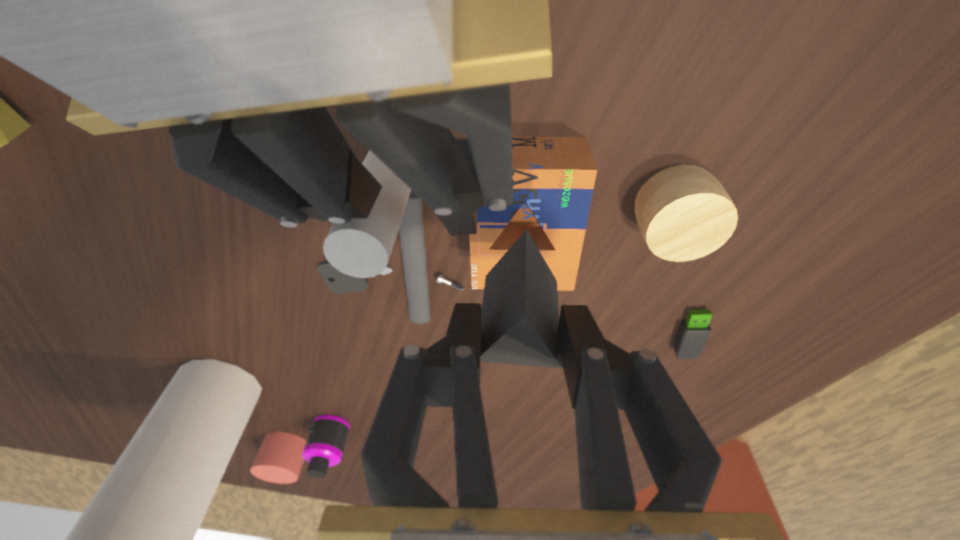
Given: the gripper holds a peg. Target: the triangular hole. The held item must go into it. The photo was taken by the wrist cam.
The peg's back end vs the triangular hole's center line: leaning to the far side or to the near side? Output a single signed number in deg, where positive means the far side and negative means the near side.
0
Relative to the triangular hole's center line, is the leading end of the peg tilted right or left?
Right
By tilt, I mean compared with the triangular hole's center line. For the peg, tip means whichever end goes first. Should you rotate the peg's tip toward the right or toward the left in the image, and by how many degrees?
Toward the left, 3°
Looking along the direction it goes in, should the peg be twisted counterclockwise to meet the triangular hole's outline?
Yes.
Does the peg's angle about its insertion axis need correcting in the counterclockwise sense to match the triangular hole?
Yes.
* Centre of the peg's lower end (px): (522, 262)
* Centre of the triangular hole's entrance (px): (523, 234)
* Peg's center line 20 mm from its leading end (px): (521, 297)
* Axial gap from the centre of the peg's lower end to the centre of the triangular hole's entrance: 19.7 mm
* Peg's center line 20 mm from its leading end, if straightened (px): (524, 297)
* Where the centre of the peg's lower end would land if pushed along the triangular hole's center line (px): (521, 233)
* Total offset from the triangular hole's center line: 1.0 mm
